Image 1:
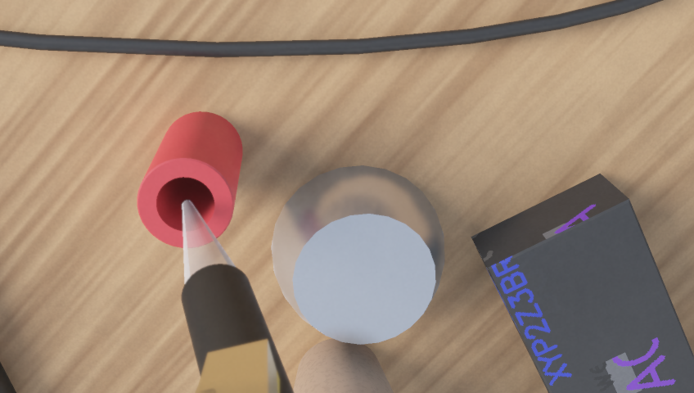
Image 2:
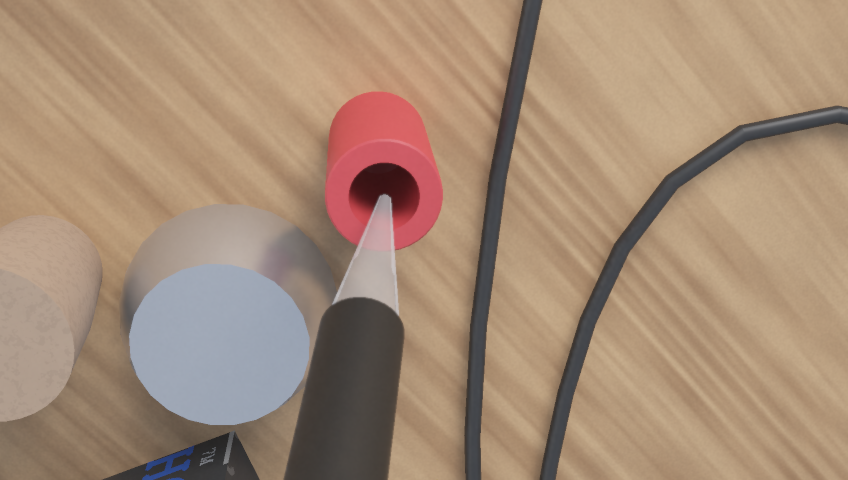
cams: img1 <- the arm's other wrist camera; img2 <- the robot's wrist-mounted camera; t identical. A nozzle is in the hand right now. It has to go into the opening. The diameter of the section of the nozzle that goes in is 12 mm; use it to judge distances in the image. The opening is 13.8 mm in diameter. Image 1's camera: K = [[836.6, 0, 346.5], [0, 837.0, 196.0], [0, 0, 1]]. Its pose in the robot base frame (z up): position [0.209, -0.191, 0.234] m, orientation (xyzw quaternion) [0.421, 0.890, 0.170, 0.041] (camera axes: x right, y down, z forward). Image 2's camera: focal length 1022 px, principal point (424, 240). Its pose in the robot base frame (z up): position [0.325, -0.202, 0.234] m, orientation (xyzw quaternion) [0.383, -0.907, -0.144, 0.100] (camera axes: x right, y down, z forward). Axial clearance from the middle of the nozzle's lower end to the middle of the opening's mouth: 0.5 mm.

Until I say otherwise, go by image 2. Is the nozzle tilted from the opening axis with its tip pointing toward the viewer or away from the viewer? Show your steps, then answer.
If it were straight, the nozzle would be seen about 18° from end-on
It's seen about 31° from end-on
Its rear end leans 31 - 18 = 13° away from the viewer, so its tip points toward the viewer
So: Toward
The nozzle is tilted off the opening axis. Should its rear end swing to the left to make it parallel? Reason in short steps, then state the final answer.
Tip at (384, 199)
50 mm back along its center line: (355, 366)
If it were straight, that would be at (396, 302)
The difference has a component of 48.6 px to the left
At about 6.71 px/mm, that's 48.6 / 6.71 = 7.2 mm
Its rear end leans asin(7.2 / 50) = 8° that way, so its tip points to the right
So: No
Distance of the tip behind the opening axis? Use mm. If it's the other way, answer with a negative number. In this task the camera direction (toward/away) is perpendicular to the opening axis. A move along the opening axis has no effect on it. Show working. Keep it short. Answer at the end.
Image 2: tip at (384, 199), opening at (384, 196)
Image 1: tip at (187, 204), opening at (185, 204)
Let g be the gap along the axis, d the offset away from image 2's camera, and s the offset to the right in image 2
s ≈ 0.0 mm
In image 2 it looks 0.6 mm out along the axis: 0.3 g + 0.95 d = 0.6
In image 1 it looks -0.1 mm out along the axis: 0.36 g - 0.49 d - 0.79 s = -0.1
Solving: g = 0.4 mm, d = 0.5 mm
So: +0.5
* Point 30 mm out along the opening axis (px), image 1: (169, 255)
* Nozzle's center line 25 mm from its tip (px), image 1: (203, 254)
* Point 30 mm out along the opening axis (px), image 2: (390, 250)
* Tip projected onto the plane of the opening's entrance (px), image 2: (384, 199)
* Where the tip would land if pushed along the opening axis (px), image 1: (187, 203)
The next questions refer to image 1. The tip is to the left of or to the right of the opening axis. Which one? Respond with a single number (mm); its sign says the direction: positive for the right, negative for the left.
+0.4
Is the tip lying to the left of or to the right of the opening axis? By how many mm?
Right, 0.4 mm
